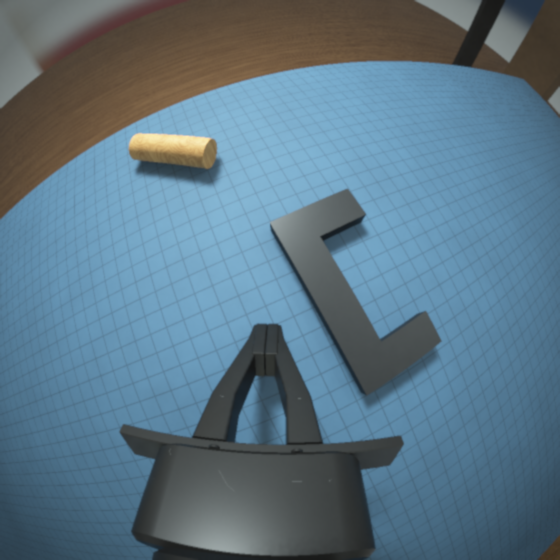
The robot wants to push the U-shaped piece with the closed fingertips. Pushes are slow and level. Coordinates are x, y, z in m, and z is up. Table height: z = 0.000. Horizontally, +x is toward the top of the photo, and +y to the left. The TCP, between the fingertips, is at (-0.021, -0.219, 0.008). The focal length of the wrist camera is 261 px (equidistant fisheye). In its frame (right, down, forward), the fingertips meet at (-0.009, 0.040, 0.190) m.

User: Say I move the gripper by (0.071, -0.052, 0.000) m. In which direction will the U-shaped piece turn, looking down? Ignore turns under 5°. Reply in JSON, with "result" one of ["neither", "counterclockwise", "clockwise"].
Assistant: {"result": "clockwise"}

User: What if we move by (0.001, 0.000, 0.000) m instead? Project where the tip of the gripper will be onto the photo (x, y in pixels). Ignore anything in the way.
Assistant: (267, 333)

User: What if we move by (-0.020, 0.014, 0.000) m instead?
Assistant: (249, 361)
